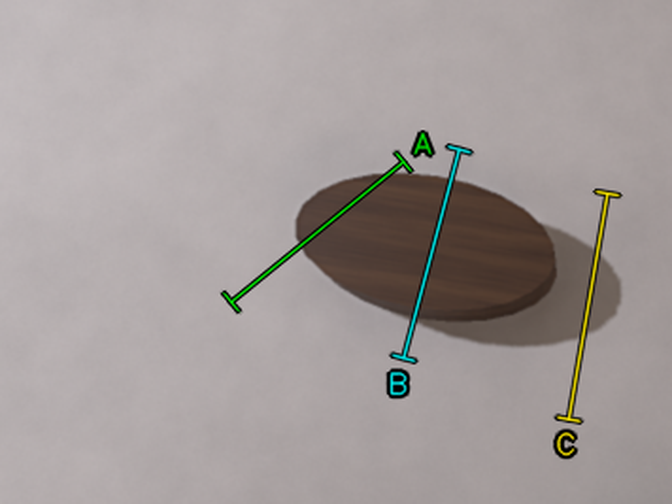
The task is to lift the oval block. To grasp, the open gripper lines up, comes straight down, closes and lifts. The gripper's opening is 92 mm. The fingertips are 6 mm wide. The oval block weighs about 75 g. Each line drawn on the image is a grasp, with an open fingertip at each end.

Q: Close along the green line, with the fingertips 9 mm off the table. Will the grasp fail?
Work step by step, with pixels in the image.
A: Open fingertips: [231, 302] and [403, 162]
Way in: clear.
The fingers overlap it by 19 mm from their tips.
They meet a corner or a slope.
That's too steep for friction to hold.
Answer: Yes
